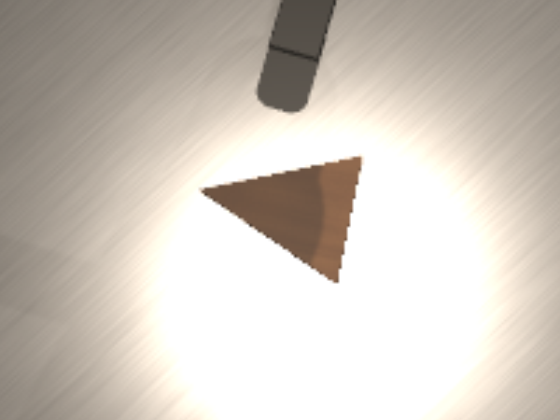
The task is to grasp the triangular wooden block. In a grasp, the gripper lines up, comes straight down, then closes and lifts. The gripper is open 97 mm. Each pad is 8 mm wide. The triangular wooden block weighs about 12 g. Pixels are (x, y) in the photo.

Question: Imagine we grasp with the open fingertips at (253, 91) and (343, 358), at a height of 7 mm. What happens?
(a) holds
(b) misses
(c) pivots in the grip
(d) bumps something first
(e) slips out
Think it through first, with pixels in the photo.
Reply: Way in: clear.
The fingers overlap it by 10 mm from their tips.
Width at the pads: 36 mm
Once gripped, the pads press on it about 25° from head-on.
Weight: about 12 g
Center of mass: (300, 211), 6 mm horizontally from the middle of where it's gripped
The pads can hold that.
Answer: a
